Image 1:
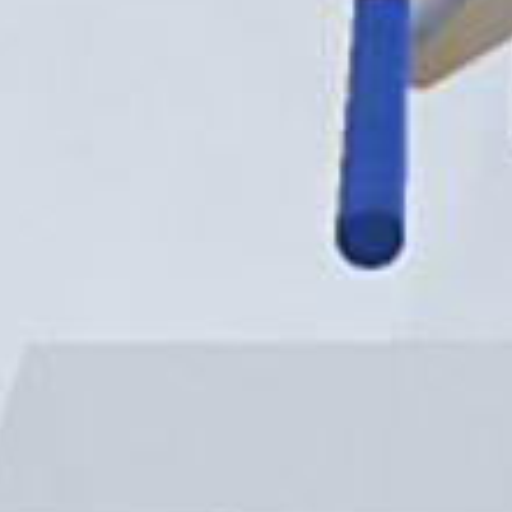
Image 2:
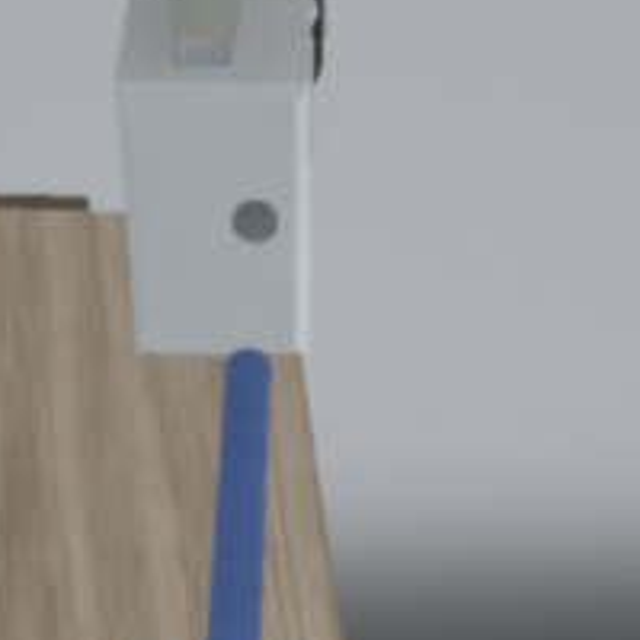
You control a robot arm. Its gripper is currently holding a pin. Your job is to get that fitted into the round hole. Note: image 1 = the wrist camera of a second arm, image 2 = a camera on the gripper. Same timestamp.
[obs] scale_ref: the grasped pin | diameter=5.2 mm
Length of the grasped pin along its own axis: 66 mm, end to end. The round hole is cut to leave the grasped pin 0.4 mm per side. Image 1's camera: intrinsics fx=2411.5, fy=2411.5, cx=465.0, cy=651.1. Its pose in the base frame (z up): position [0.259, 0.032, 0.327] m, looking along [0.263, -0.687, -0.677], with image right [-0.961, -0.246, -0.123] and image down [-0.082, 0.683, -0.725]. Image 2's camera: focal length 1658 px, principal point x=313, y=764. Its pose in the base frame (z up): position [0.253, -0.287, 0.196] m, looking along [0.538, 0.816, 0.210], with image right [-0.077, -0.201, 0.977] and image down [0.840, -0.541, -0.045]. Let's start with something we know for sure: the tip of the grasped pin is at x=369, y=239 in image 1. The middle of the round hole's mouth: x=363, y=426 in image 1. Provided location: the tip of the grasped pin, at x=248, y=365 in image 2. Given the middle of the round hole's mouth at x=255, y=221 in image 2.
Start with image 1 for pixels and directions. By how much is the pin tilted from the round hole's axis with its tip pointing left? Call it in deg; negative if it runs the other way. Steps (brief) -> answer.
Tip at x=369, y=239
50 mm back along its center line: x=380, y=23
If it were straight, that would be at x=383, y=21
The difference has a component of 3.0 px left
At about 10.97 px/mm, that's 3.0 / 10.97 = 0.3 mm
Its rear end leans asin(0.3 / 50) = 0° that way
Final answer: 0
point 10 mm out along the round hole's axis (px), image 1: x=368, y=357
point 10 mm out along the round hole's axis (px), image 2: x=252, y=265
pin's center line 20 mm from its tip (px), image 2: x=242, y=478
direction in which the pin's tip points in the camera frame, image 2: [0.01, -0.75, 0.66]
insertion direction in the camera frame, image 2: [0.00, -0.75, 0.66]
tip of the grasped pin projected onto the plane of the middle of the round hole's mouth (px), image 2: x=255, y=224
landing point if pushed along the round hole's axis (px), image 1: x=357, y=426
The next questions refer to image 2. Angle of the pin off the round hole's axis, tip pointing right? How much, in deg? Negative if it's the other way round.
0
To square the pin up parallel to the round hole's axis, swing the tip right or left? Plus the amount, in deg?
0°
